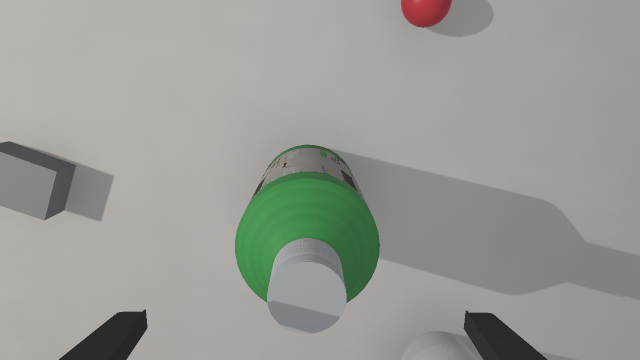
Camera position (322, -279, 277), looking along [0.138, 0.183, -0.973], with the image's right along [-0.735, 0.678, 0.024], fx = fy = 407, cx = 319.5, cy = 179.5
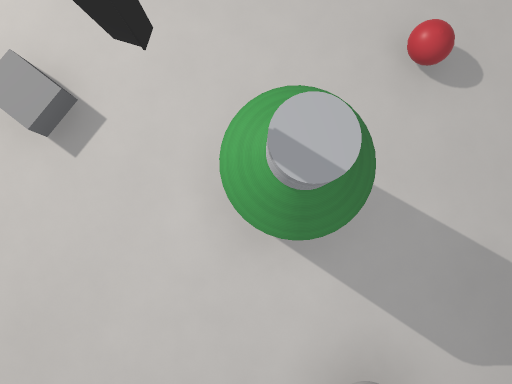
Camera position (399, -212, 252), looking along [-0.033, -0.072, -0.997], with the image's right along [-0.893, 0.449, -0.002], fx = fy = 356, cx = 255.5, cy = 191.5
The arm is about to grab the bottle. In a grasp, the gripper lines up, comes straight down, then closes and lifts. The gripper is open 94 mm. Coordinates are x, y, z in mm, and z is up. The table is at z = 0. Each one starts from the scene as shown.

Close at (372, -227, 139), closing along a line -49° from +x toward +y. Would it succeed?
Yes.

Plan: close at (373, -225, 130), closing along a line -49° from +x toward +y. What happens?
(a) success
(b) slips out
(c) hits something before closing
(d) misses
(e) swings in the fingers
a

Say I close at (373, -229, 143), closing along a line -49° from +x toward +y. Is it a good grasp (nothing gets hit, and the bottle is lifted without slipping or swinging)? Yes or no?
Yes

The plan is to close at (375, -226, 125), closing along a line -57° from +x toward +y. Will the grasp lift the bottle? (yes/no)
yes

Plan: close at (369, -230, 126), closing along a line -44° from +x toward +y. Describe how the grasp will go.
It's held firmly, and lifts cleanly.

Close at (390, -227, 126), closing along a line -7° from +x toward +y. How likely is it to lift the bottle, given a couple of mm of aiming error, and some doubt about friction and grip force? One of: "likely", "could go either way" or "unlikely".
likely
